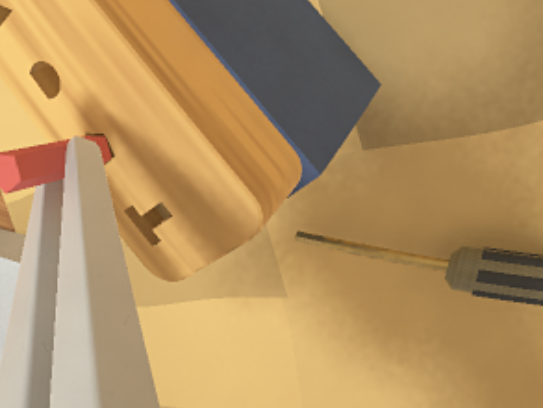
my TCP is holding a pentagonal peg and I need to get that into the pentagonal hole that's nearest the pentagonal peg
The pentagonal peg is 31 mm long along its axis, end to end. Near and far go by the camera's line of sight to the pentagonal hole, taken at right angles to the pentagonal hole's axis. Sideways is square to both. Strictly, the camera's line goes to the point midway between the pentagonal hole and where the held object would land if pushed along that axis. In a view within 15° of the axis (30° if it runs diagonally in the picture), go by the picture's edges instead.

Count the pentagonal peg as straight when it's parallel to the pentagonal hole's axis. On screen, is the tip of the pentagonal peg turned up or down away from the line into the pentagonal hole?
down
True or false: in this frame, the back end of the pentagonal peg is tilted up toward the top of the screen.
True
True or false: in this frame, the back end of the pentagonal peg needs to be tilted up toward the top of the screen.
False
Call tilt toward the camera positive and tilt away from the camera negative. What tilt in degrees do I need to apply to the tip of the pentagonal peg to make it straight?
+10°
